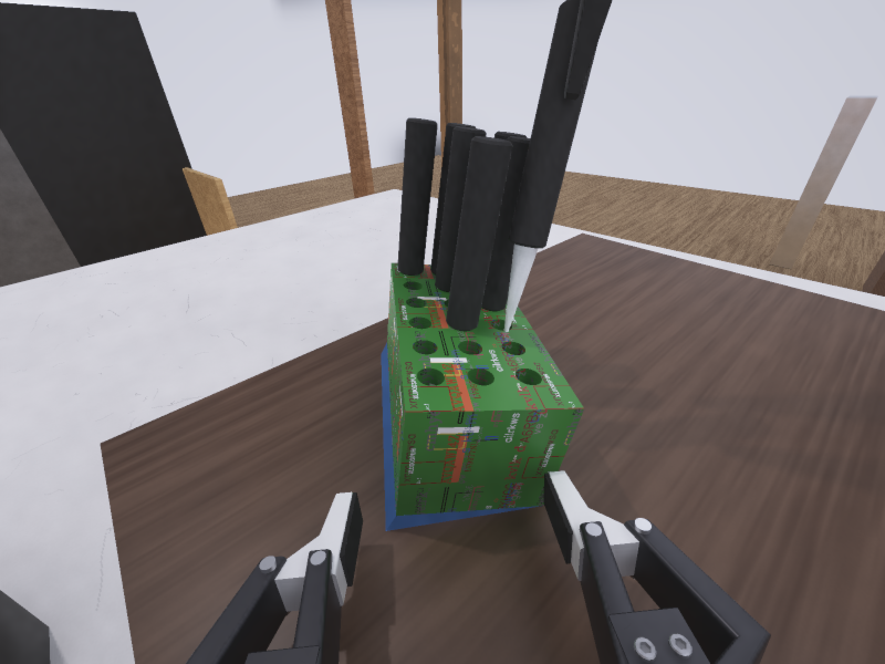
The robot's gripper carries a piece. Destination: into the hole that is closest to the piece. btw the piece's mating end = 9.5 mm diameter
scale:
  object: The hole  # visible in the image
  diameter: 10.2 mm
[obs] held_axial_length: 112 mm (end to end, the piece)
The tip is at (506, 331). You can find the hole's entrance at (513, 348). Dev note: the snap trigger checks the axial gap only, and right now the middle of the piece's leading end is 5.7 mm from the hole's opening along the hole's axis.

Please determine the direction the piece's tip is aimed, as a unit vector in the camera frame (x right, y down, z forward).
[-0.16, 0.92, 0.36]
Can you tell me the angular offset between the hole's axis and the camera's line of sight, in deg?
58 deg
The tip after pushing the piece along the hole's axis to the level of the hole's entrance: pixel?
(503, 342)
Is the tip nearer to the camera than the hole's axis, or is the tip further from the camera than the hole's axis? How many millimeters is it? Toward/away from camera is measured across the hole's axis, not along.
Further, 2.7 mm
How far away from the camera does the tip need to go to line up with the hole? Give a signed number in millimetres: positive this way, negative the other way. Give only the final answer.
-2.7
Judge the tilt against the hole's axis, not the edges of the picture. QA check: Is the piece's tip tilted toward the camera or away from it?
The tip is tilted 11° toward the camera.
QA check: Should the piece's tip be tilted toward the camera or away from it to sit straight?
The tip should be tilted 11° away from the camera.
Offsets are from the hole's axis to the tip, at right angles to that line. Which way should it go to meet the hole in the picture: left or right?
Right
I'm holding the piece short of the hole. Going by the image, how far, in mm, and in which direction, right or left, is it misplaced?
4.8 mm, left
